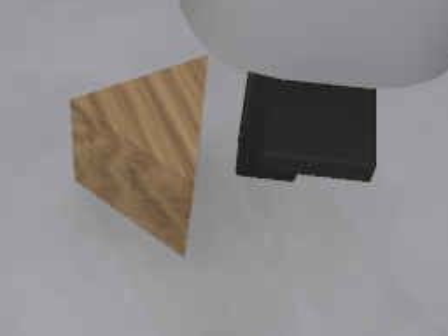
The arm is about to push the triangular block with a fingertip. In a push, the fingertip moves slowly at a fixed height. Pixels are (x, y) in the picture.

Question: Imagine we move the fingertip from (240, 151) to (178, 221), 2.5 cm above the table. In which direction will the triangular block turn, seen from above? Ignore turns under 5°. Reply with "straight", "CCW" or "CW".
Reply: CW
